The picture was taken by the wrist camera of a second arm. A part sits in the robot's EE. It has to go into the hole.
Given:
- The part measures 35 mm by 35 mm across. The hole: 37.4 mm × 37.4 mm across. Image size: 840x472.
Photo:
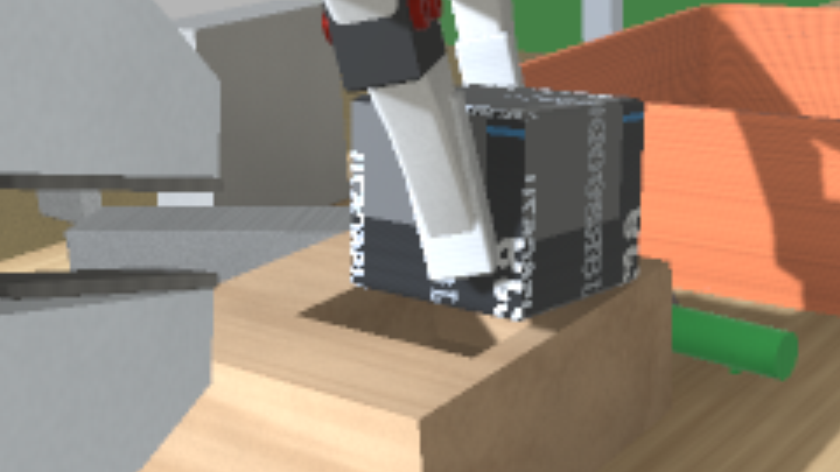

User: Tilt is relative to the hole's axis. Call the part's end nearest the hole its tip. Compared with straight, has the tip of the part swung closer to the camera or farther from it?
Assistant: closer

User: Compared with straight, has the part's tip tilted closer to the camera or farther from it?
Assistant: Closer to the camera.

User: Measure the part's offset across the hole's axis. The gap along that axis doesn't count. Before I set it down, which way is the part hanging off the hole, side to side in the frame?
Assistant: Right

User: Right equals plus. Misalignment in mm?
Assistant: 8 mm

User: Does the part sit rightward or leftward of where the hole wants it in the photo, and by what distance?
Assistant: Rightward, 8 mm

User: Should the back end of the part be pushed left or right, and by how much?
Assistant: Left, 4°
